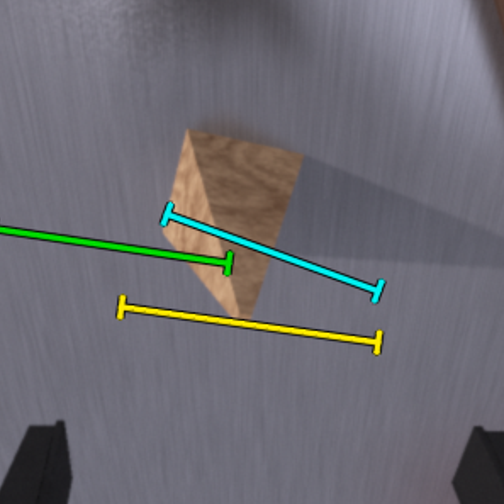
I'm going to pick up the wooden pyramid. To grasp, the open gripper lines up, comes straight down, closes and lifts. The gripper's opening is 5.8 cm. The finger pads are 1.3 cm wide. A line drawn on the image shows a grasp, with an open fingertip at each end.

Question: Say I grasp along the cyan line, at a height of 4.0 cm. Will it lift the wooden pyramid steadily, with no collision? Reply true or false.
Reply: true
